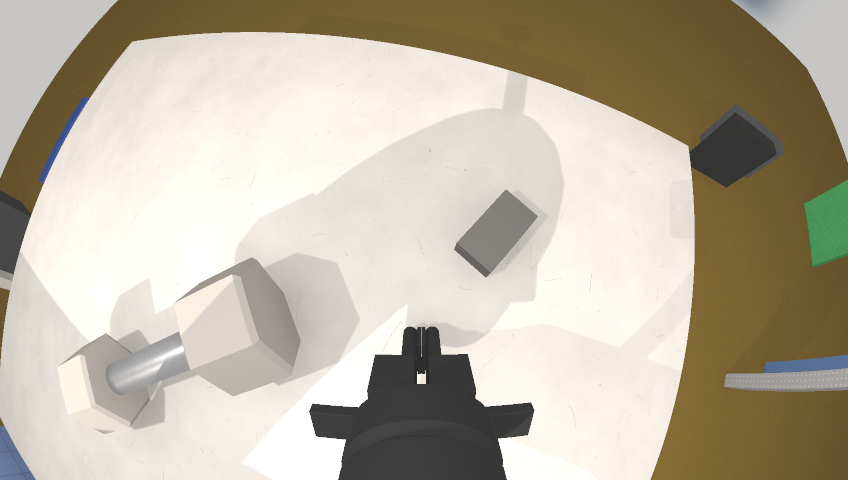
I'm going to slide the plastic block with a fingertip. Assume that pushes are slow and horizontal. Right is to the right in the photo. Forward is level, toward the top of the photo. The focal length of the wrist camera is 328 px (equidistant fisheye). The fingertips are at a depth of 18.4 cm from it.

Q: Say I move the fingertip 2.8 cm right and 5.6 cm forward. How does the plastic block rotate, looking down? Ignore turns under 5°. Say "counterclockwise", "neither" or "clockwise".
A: clockwise

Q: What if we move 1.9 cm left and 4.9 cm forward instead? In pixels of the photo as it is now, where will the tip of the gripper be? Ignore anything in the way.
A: (390, 259)
